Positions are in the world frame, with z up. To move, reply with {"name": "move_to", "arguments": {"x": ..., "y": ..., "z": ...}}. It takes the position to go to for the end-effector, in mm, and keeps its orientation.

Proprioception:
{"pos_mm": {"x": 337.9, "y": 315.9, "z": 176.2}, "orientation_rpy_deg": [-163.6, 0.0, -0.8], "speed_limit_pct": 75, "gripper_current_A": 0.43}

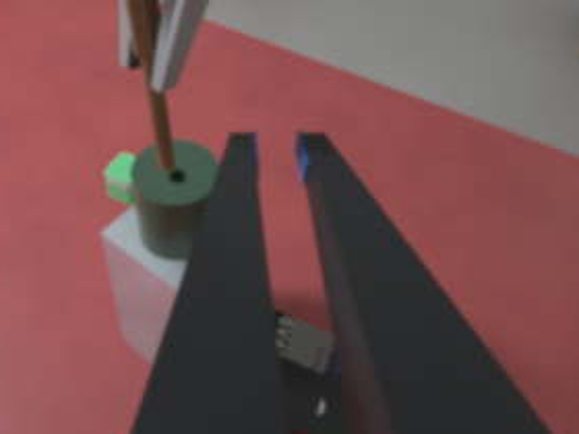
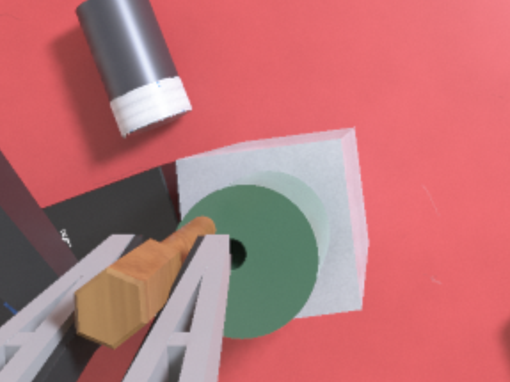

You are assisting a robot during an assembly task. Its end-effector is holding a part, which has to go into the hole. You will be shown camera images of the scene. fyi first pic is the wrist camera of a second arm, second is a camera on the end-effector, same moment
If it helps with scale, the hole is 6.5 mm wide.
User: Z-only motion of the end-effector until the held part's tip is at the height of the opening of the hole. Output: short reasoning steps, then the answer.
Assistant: Now at {"x": 337.9, "y": 315.9, "z": 176.2}
Move by {"x": 0.0, "y": 0.0, "z": -12.7}
x: 337.9 + 0.0 = 337.9
y: 315.9 + 0.0 = 315.9
z: 176.2 - 12.7 = 163.5
=> {"name": "move_to", "arguments": {"x": 337.9, "y": 315.9, "z": 163.5}}

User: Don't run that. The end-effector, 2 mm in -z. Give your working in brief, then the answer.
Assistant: Now at {"x": 337.9, "y": 315.9, "z": 176.2}
Move by {"x": 0.0, "y": 0.0, "z": -2.0}
x: 337.9 + 0.0 = 337.9
y: 315.9 + 0.0 = 315.9
z: 176.2 - 2.0 = 174.2
=> {"name": "move_to", "arguments": {"x": 337.9, "y": 315.9, "z": 174.2}}
